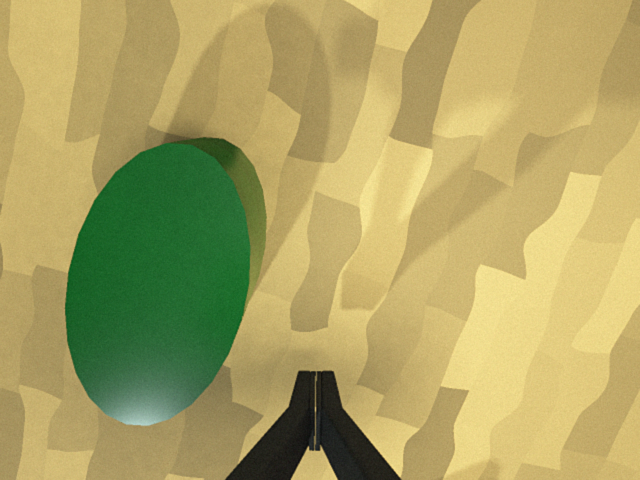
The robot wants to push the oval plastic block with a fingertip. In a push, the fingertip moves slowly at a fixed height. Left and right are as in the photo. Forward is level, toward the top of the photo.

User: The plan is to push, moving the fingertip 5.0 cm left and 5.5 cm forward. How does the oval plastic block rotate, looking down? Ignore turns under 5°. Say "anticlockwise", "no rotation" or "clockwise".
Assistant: anticlockwise

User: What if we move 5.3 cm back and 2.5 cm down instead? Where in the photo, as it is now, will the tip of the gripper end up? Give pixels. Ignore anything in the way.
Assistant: (316, 465)
